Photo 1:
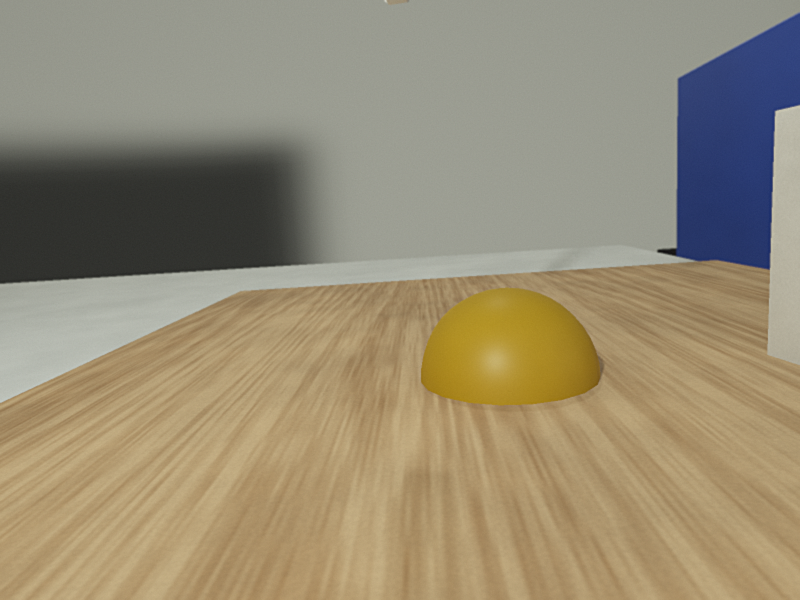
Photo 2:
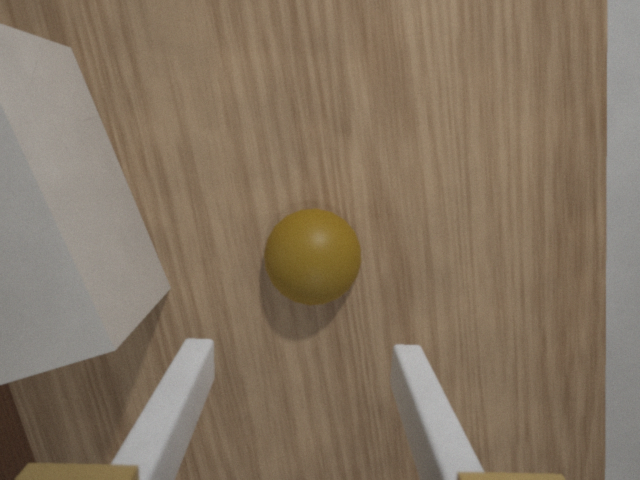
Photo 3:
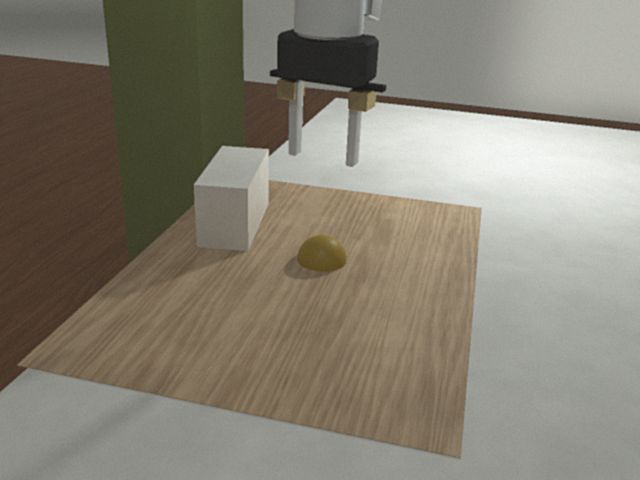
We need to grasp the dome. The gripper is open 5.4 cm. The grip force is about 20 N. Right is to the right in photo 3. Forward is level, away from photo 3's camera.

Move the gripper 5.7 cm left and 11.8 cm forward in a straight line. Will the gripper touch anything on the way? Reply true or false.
false
